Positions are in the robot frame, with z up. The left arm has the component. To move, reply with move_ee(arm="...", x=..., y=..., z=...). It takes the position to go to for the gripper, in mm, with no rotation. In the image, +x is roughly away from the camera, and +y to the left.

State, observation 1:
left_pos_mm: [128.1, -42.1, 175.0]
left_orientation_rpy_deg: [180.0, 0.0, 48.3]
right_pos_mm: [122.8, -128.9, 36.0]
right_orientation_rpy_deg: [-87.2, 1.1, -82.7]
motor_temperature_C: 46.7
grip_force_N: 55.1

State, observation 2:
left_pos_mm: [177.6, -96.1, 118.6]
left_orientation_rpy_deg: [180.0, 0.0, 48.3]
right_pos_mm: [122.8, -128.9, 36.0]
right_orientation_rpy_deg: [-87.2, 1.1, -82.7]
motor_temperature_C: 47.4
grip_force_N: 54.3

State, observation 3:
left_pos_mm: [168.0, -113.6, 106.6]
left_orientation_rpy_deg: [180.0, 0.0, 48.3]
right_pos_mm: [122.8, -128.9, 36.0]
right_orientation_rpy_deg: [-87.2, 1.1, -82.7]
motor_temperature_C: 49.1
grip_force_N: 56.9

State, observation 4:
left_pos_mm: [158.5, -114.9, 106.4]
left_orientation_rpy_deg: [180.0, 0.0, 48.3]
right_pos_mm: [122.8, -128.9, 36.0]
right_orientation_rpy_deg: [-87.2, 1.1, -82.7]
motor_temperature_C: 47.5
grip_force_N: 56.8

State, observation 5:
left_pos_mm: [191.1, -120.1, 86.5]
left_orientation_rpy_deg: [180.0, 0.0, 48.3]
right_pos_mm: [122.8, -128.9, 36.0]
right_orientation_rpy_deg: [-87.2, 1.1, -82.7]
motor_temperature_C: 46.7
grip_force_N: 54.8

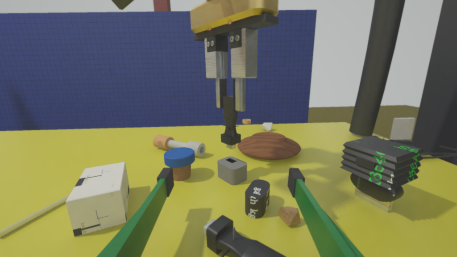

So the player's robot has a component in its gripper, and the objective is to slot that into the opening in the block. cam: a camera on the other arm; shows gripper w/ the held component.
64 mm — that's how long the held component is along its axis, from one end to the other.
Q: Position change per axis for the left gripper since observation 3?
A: [23.1, -6.5, -20.1]
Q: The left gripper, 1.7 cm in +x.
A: move_ee(arm="left", x=208.1, y=-120.1, z=86.5)
